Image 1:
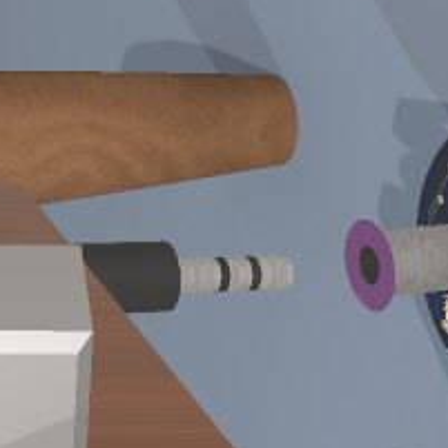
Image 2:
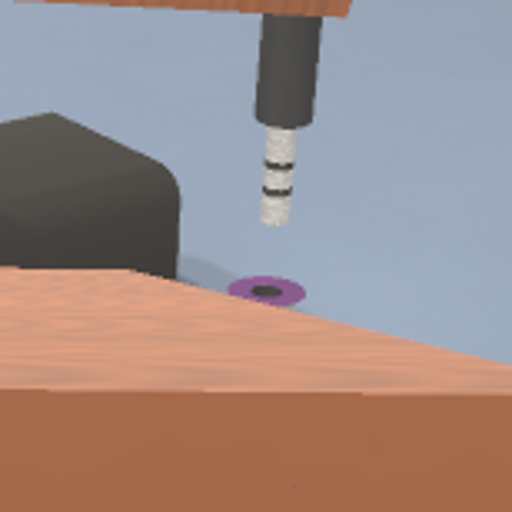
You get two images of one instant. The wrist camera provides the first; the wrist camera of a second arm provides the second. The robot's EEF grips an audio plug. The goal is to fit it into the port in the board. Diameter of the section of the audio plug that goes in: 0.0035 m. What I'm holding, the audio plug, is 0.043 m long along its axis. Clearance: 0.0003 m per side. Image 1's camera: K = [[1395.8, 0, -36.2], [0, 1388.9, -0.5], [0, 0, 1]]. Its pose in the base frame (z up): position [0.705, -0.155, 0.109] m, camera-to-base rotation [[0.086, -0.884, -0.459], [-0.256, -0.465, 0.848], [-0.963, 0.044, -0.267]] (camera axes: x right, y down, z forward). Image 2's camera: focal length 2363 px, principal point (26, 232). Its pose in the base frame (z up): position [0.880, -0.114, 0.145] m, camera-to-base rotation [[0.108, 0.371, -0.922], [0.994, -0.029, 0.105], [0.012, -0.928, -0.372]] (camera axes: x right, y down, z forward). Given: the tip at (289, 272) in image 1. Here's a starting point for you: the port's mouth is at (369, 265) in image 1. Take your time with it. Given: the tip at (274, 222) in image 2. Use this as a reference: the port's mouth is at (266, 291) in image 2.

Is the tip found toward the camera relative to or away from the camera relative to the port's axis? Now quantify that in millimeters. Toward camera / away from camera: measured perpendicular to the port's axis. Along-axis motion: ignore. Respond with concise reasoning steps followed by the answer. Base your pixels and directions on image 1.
Image 1: tip at (289, 272), port at (369, 265)
Image 2: tip at (274, 222), port at (266, 291)
Let g be the gap along the axis, d the offset away from image 1's camera, and s the offset downward in image 1
s ≈ -0.2 mm
In image 1 it looks 8.1 mm out along the axis: 0.86 g + 0.51 d = 8.1
In image 2 it looks 0.5 mm across the axis (right is positive): 0.59 d - 0.81 s = 0.5
Solving: g = 9.1 mm, d = 0.6 mm
Answer: away, 0.6 mm

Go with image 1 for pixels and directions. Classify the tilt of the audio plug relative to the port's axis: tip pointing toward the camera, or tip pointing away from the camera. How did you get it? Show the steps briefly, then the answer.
If it were straight, the audio plug would be seen about 63° from end-on
It's seen about 60° from end-on
Its rear end leans 63 - 60 = 3° toward the camera, so its tip points away from the camera
Answer: away
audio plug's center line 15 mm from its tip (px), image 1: (156, 276)
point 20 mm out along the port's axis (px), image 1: (194, 283)
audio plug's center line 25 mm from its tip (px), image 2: (291, 31)
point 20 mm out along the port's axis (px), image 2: (274, 139)
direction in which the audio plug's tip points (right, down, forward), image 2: [-0.03, 0.90, 0.44]
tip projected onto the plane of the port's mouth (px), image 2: (270, 290)
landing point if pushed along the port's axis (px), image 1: (366, 263)

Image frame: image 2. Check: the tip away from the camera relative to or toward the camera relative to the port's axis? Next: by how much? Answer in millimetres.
away, 0.4 mm

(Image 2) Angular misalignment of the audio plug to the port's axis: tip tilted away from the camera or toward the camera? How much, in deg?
away, 4 degrees

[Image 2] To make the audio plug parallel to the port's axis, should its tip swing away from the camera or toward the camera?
toward
